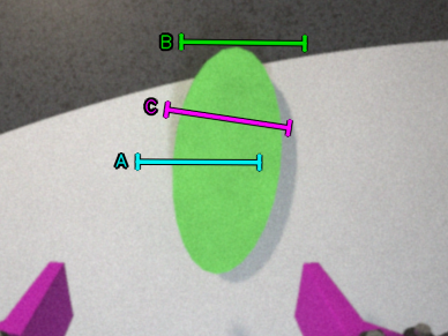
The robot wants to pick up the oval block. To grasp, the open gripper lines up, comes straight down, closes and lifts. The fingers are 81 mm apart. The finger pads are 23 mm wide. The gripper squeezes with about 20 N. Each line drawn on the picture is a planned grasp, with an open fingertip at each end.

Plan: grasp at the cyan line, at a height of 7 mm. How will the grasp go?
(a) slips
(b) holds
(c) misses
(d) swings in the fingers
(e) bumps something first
e
